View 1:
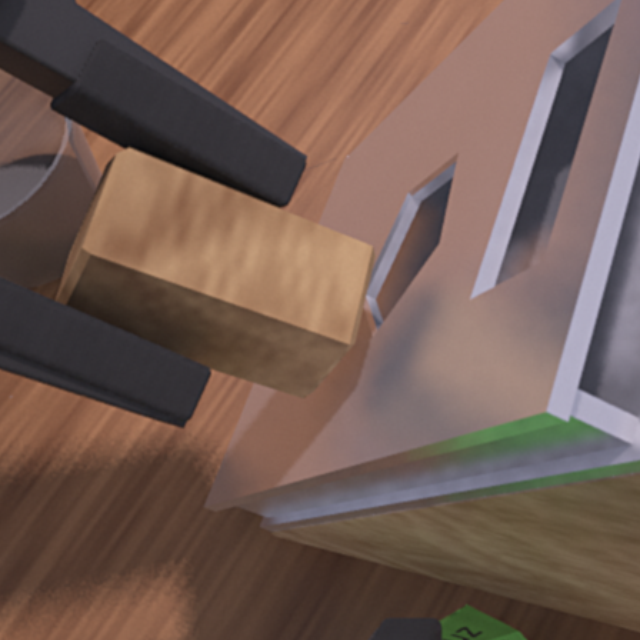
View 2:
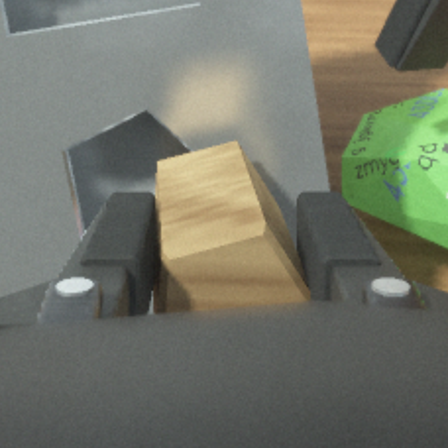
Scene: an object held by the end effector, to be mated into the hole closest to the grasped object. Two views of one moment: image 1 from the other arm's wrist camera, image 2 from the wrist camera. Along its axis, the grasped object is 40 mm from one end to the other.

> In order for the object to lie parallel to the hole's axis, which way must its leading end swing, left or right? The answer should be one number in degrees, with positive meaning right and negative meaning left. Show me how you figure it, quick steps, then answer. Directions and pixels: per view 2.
Leading end at (209, 200)
30 mm back along its center line: (225, 274)
If it were straight, that would be at (209, 282)
The difference has a component of 15.0 px right
At about 5.9 px/mm, that's 15.0 / 5.9 = 2.5 mm
Its back end leans asin(2.5 / 30) = 5° that way, so its leading end points left
Final answer: 5
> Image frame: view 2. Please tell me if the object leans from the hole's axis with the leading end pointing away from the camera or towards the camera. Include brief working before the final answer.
If it were straight, the object would be seen about 26° from end-on
It's seen about 24° from end-on
Its back end leans 26 - 24 = 2° towards the camera, so its leading end points away from the camera
Final answer: away
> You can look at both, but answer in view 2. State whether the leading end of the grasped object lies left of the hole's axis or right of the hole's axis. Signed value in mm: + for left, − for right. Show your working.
Leading end at (209, 200), hole at (135, 184)
Gap along the axis ≈ 5.3 mm
Pushed straight in, it lands at (210, 188)
Its miss has a component of 74.1 px right
Scale that way ≈ 4.67 px/mm
Offset = 74.1 / 4.67 = 15.9 mm
Final answer: -15.9
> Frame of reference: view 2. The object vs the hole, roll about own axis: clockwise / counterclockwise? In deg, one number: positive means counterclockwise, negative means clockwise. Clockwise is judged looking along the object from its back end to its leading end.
-14
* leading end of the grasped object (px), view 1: (339, 317)
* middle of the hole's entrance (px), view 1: (406, 243)
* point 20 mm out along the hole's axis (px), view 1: (296, 187)
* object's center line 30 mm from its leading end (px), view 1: (153, 249)
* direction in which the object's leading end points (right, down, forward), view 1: [0.82, 0.33, 0.47]
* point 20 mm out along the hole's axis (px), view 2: (125, 231)
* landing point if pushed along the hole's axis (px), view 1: (368, 330)
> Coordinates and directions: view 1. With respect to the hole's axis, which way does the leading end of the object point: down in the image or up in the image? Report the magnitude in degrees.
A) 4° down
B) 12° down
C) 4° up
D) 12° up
C
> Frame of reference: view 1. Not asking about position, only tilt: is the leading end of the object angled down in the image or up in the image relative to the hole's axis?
up
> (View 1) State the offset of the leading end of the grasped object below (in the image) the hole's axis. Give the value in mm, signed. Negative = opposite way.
15.7
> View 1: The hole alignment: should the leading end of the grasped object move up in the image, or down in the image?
up
